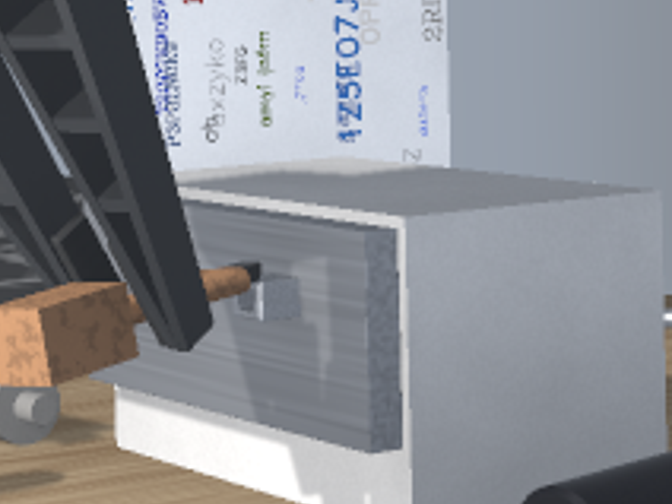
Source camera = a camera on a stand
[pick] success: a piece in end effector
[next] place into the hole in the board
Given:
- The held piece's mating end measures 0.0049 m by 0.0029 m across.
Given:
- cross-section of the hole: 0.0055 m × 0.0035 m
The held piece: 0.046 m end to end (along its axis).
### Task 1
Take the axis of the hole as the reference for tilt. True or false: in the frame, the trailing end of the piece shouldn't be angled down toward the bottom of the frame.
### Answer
True
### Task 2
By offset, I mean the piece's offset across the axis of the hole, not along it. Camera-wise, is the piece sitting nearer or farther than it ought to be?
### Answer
nearer
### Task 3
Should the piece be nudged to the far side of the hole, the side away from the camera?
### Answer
Yes
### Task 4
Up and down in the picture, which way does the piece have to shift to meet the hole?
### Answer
Down
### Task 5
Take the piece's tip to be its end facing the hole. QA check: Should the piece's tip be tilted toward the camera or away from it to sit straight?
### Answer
The tip should be tilted 13° toward the camera.
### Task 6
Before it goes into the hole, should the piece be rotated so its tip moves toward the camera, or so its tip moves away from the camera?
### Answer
It should be rotated so its tip moves toward the camera.
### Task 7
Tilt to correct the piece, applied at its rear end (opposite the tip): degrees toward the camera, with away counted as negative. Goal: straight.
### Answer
-13°
